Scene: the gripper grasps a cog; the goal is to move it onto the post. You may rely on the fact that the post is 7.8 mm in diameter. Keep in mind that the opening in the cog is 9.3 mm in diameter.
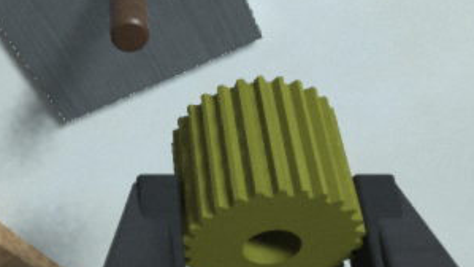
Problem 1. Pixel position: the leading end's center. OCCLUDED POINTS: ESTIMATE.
(252, 136)

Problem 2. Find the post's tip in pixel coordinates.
(130, 37)

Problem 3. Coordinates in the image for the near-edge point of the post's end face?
(127, 23)

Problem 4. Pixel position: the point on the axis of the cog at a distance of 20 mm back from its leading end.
(268, 227)

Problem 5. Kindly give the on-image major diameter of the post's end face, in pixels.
32 px

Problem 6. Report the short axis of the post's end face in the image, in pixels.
28 px

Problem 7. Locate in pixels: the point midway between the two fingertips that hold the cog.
(260, 189)

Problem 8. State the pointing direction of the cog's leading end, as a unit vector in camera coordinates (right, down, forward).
[0.00, -0.80, 0.59]

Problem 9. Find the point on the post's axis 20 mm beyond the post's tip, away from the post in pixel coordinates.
(133, 97)

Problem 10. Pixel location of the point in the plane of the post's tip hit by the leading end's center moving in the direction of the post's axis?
(233, 46)

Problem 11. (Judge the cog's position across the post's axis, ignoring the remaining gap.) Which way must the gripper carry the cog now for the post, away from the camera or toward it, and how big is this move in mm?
Toward the camera, 6.2 mm.

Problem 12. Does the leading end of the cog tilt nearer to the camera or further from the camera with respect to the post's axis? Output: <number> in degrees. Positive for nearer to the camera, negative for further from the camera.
8

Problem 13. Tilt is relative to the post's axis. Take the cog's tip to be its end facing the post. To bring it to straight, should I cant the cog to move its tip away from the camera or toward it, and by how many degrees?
Tip away from the camera, 8°
